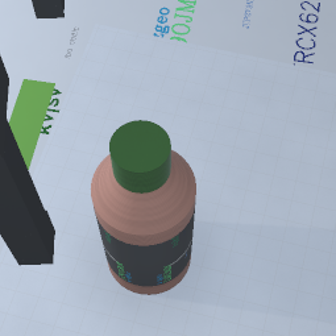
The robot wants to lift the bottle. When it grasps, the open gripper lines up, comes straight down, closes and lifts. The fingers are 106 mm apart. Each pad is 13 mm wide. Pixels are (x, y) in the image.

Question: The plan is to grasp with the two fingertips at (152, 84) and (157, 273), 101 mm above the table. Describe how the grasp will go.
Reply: It's held firmly, and lifts cleanly.
